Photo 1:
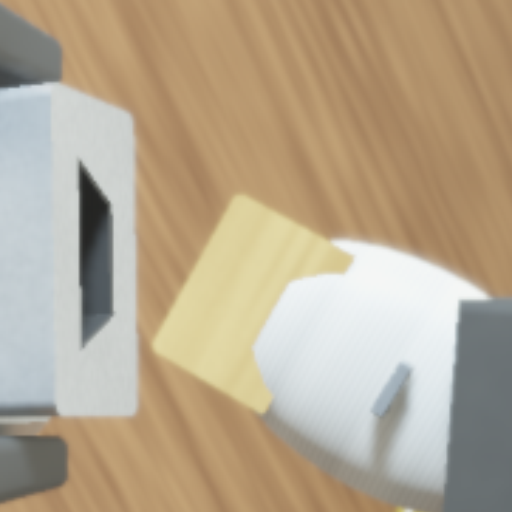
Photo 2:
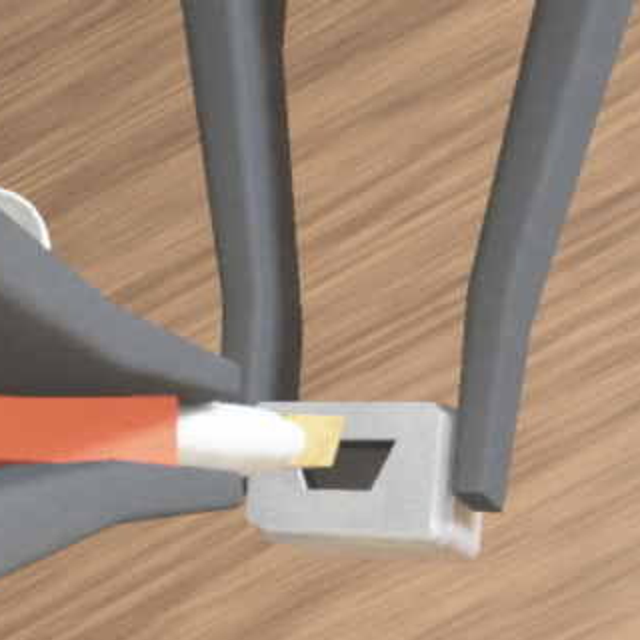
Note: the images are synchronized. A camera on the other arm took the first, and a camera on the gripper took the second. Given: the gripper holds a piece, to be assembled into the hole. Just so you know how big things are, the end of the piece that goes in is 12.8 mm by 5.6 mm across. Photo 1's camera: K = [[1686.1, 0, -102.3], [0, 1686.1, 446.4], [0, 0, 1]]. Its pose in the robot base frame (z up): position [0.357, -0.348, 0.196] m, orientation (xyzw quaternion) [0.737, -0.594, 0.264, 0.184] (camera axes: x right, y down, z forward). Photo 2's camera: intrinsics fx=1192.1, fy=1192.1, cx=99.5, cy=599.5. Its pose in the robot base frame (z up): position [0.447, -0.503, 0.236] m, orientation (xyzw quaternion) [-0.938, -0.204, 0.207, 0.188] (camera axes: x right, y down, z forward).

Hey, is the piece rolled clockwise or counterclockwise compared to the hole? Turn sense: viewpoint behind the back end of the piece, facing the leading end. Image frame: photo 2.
Counterclockwise
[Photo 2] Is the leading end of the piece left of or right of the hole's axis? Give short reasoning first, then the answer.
Leading end at [310, 445], hole at [339, 464]
Gap along the axis ≈ 8.7 mm
Pushed straight in, it lands at [327, 456]
Its miss has a component of 11.8 px left
Scale that way ≈ 7.63 px/mm
Offset = 11.8 / 7.63 = 1.5 mm
So: Left
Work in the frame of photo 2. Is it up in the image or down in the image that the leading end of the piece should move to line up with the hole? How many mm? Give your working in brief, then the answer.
Leading end at [310, 445], hole at [339, 464]
Gap along the axis ≈ 8.7 mm
Pushed straight in, it lands at [327, 456]
Its miss has a component of 8.9 px up in the image
Scale that way ≈ 7.63 px/mm
Offset = 8.9 / 7.63 = 1.2 mm
So: Down, 1.2 mm
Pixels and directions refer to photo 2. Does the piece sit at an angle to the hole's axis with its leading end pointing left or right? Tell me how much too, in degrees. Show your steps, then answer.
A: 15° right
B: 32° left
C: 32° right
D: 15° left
Leading end at [310, 445]
30 mm back along its center line: [108, 437]
If it were straight, that would be at [233, 396]
The difference has a component of 142.0 px left
At about 8.88 px/mm, that's 142.0 / 8.88 = 16.0 mm
Its back end leans asin(16.0 / 30) = 32° that way, so its leading end points right
So: C
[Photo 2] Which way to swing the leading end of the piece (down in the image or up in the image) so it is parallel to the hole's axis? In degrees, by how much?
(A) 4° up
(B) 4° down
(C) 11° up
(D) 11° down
B
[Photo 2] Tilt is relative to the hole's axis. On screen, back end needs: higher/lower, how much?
Higher, 4°
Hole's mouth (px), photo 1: [96, 257]
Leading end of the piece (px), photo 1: [201, 270]
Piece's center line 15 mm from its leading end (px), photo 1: [383, 373]
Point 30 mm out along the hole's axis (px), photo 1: [510, 229]
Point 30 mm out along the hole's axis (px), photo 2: [272, 422]
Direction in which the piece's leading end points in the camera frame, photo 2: [0.84, -0.04, 0.55]
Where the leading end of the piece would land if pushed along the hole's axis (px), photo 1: [91, 277]
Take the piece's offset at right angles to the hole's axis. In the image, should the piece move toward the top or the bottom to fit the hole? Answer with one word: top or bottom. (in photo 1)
top
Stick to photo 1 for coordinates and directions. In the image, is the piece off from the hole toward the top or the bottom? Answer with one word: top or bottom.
bottom
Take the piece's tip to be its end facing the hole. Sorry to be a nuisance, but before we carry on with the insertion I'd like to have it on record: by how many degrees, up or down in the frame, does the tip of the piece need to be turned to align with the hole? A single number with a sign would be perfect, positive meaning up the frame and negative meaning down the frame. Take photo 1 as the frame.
-32°
